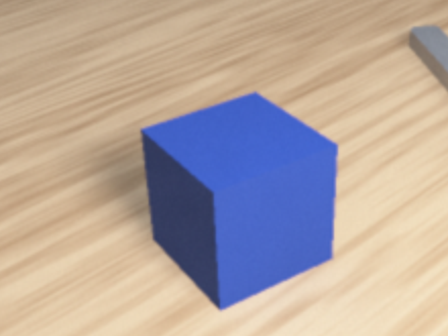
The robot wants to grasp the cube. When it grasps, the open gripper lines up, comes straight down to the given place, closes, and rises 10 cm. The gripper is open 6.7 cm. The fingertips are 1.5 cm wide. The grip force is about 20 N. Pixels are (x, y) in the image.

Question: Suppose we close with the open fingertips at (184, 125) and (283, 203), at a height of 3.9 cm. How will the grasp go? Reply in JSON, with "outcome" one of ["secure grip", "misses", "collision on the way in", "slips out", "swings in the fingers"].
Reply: {"outcome": "secure grip"}
